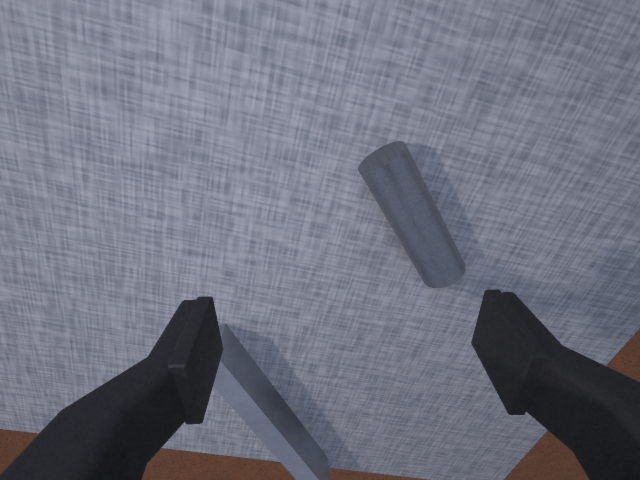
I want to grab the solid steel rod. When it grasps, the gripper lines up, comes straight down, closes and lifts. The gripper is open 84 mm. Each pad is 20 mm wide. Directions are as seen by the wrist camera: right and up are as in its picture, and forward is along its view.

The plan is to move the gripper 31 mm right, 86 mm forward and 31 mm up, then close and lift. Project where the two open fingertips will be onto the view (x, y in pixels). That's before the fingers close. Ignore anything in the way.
[316, 232] and [464, 229]

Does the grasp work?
Yes.
